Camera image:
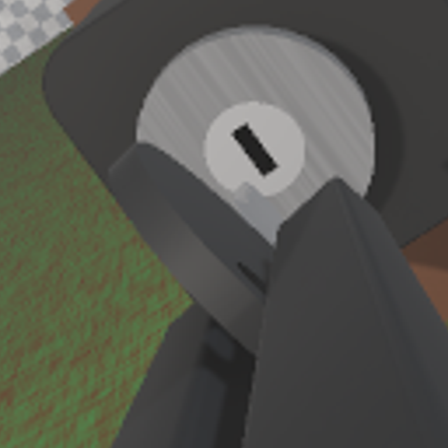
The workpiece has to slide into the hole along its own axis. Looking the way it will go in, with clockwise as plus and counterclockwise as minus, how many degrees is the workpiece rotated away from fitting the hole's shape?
-10.0°

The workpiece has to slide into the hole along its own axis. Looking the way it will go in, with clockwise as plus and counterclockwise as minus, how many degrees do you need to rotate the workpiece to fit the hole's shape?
+10.0°

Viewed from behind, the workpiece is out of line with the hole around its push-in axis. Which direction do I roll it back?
Clockwise

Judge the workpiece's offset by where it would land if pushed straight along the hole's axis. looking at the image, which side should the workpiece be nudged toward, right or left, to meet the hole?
left

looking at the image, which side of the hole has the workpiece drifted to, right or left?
right

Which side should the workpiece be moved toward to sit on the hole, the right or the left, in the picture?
left

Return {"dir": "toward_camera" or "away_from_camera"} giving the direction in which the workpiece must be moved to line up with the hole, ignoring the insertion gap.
{"dir": "away_from_camera"}

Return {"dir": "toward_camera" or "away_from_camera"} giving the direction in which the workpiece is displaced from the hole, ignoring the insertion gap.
{"dir": "toward_camera"}

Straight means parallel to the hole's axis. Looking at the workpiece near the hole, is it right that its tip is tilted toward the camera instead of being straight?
No
